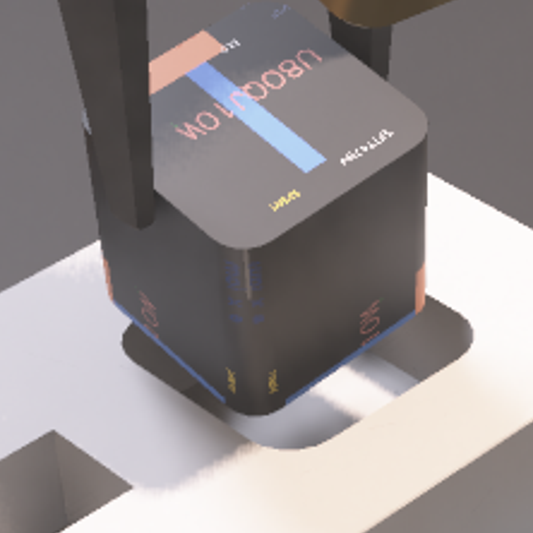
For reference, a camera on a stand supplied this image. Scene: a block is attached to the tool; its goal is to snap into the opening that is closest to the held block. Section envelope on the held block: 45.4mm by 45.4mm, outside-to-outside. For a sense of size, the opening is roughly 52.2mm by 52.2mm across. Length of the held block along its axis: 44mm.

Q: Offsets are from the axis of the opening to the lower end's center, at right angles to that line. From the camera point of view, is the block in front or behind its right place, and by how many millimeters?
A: Behind, 3.5 mm
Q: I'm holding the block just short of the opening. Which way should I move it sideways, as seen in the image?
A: Right.
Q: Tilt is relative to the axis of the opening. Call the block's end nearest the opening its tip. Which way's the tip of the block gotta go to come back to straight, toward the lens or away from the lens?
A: Toward
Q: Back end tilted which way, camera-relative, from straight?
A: Toward the camera.
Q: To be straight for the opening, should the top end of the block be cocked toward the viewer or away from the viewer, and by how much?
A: Away from the viewer, 13°
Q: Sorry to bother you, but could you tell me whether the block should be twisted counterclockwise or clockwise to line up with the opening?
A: Counterclockwise
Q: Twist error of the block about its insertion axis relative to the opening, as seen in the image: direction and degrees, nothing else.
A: clockwise 2°
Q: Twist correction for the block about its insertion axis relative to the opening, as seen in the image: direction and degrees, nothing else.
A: counterclockwise 2°
